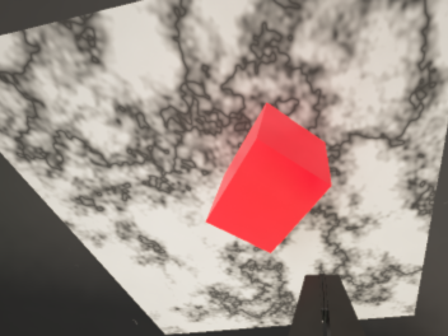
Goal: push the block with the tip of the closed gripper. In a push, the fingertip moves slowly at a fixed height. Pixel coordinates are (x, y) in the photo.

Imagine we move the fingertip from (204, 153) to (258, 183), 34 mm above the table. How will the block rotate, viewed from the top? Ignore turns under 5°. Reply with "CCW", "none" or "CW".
none

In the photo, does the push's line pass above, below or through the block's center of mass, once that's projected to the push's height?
Through it
